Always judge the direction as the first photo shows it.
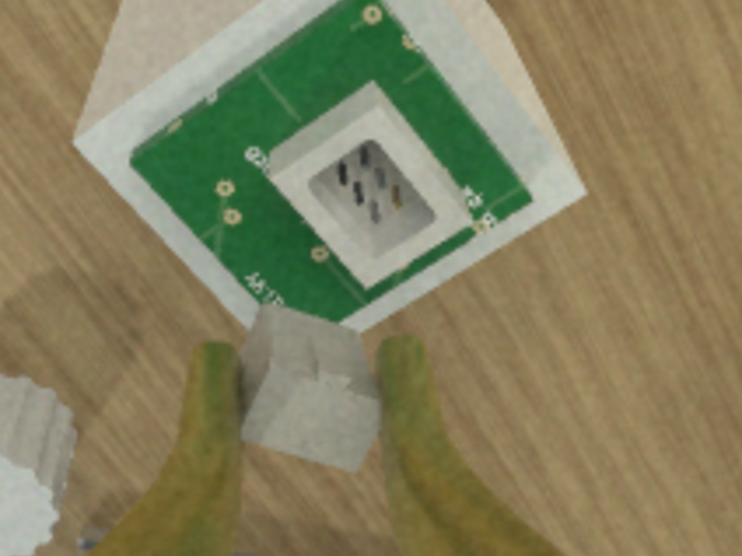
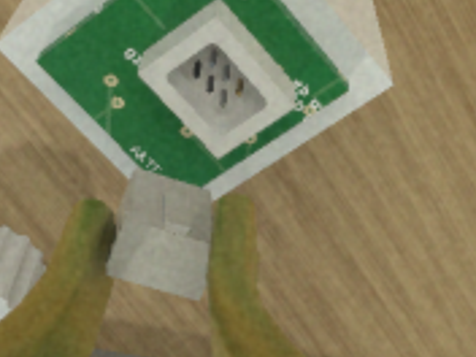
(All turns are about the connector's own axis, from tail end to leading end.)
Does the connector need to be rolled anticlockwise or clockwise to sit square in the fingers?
Anticlockwise
